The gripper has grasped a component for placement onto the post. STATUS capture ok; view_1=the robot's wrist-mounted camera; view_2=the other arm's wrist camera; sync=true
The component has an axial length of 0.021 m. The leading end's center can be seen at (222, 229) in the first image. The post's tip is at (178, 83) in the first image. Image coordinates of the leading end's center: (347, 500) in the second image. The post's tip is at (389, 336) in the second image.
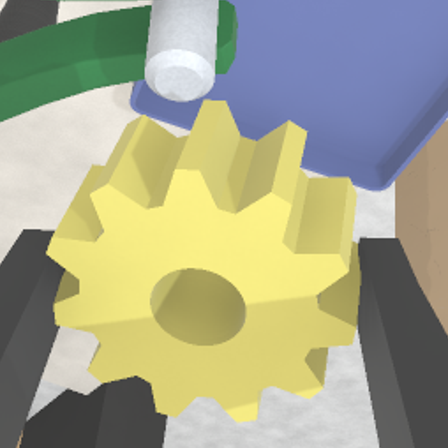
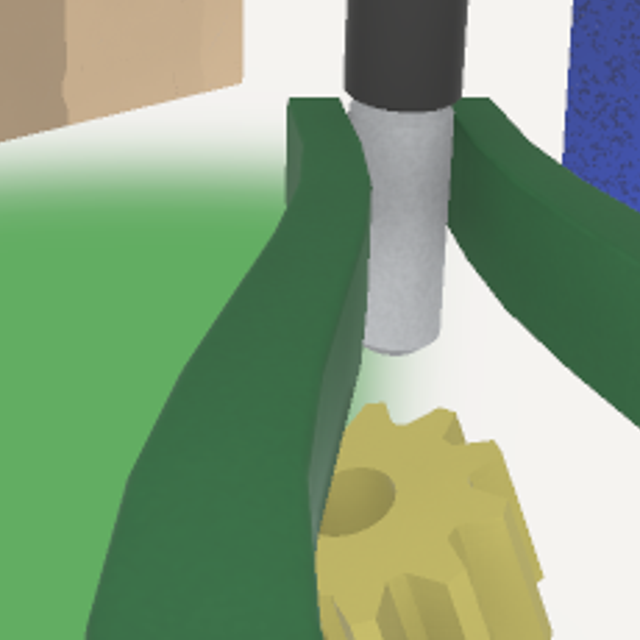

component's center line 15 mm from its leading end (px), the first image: (205, 284)
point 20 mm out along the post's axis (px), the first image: (172, 167)
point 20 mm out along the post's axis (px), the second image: (382, 469)
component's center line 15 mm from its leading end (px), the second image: (379, 589)
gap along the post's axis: 32 mm
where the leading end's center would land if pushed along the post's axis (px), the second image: (356, 302)
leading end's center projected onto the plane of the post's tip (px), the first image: (227, 91)

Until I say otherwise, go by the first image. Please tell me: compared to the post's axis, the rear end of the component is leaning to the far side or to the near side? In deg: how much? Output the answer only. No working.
near side, 18°

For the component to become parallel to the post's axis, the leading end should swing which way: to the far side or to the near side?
near side

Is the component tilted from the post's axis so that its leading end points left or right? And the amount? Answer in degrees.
right, 9°

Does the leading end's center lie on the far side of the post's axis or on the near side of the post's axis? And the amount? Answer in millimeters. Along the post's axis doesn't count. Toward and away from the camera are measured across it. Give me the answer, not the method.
far side, 1 mm

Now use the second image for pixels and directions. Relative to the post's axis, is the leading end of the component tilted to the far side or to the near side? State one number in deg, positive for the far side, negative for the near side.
+1

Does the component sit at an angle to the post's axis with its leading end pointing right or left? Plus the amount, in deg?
left, 20°

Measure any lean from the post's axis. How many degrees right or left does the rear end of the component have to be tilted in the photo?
20° left.
